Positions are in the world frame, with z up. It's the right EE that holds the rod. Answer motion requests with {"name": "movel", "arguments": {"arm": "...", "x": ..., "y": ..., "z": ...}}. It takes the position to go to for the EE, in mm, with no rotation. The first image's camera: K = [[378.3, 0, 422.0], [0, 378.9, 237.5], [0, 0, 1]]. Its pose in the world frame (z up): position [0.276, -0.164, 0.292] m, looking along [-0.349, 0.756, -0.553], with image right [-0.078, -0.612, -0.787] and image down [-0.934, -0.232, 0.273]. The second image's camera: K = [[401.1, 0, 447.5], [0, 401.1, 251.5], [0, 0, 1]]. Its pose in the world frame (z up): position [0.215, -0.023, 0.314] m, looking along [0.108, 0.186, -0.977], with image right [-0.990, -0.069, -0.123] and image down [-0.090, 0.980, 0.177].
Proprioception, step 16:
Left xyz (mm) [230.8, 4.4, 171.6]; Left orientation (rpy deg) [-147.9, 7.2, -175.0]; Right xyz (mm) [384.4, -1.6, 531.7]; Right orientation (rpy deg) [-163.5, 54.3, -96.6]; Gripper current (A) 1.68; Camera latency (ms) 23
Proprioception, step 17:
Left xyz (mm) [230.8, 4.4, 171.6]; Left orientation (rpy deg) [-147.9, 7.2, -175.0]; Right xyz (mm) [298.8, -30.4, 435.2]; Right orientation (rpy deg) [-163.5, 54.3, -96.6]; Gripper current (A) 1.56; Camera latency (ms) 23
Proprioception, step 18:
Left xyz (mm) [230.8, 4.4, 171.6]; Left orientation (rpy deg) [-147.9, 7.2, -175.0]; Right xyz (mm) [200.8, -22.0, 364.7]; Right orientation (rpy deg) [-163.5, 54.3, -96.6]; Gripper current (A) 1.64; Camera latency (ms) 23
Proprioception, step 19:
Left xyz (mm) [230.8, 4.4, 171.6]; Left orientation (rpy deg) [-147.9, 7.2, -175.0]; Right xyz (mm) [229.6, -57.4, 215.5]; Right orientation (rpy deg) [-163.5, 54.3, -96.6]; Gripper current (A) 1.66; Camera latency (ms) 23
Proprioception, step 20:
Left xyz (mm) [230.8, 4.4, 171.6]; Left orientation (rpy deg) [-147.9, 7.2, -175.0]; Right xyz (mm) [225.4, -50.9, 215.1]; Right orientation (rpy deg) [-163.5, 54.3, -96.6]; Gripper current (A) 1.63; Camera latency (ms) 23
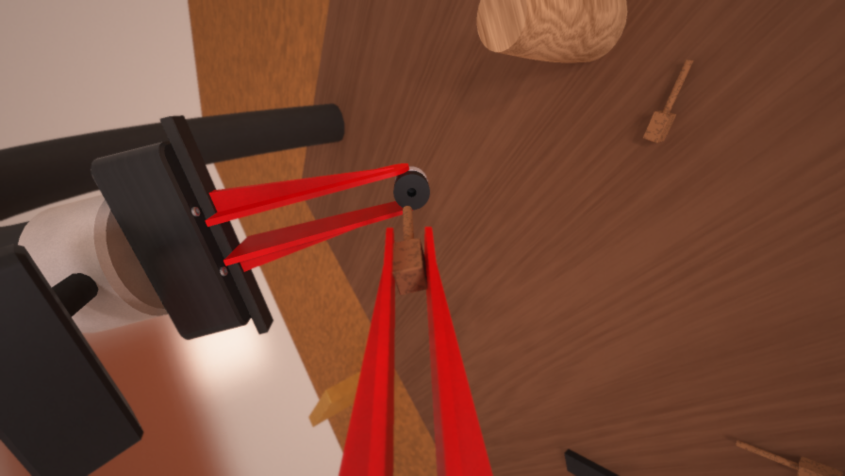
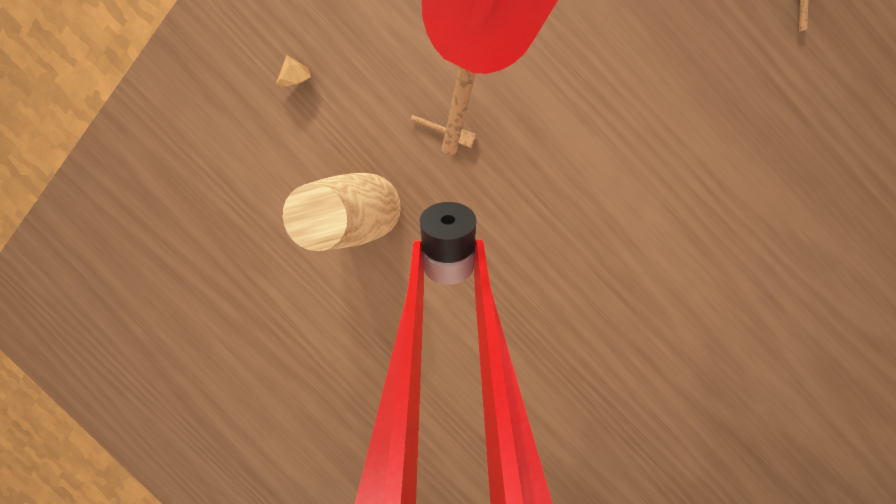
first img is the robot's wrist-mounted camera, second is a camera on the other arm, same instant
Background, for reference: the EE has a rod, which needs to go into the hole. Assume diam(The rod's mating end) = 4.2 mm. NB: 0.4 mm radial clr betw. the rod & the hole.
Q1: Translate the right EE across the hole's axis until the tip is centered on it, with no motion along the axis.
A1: {"name": "movel", "arguments": {"arm": "right", "x": 226.4, "y": -52.3, "z": 213.1}}

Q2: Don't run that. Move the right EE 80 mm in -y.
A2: {"name": "movel", "arguments": {"arm": "right", "x": 225.4, "y": -130.9, "z": 215.1}}

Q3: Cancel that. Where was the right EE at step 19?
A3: [229.6, -57.4, 215.5]
